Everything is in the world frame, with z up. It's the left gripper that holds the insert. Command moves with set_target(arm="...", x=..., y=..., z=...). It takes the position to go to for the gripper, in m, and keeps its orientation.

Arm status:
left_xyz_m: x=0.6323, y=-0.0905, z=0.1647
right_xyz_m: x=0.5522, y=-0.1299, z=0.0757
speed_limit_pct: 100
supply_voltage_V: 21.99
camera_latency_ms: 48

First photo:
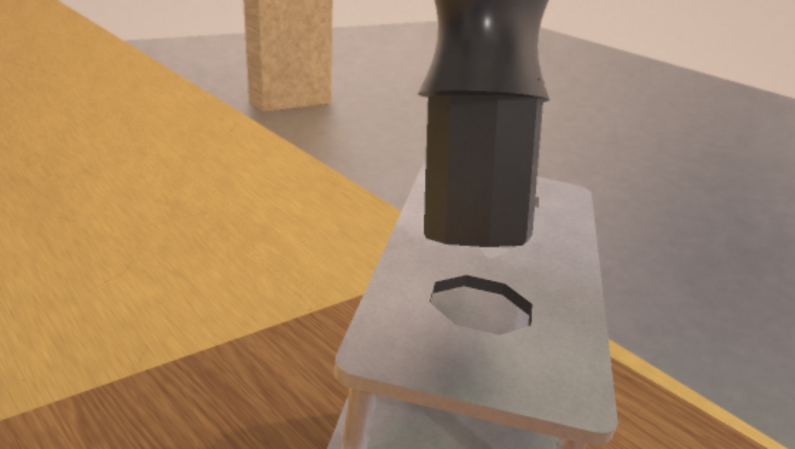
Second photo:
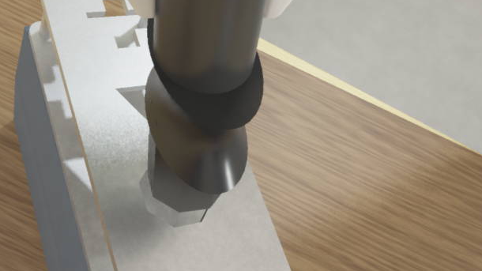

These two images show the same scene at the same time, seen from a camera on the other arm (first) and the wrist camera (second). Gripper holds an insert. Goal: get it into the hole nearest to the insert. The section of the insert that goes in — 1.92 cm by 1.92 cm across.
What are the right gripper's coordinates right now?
x=0.5522, y=-0.1299, z=0.0757
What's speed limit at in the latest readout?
100%
